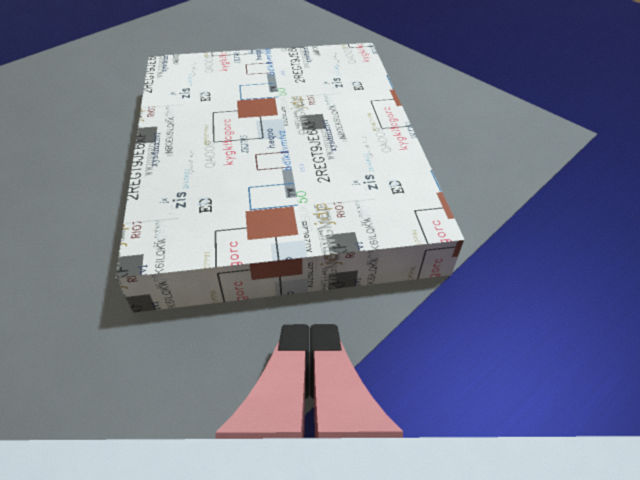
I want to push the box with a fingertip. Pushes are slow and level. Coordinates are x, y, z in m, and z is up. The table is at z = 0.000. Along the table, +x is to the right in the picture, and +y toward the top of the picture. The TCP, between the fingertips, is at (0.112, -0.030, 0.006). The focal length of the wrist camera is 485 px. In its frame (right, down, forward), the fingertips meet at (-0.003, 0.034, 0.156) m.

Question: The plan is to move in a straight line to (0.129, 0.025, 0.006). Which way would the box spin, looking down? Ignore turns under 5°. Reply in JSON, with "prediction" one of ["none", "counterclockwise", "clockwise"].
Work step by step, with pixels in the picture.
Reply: The push goes from (309, 346) to (353, 221).
In the picture, it goes mostly up.
The center of mass is at (277, 149). Projected to the push's height, it's at (278, 157).
The push's line passes right of the center of mass.
Pushing up, right of the center of mass, turns it counterclockwise.
Answer: {"prediction": "counterclockwise"}

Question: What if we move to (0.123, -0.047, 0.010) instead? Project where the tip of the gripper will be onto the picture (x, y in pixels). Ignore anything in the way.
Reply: (347, 390)

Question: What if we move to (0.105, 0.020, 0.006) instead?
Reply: (292, 230)
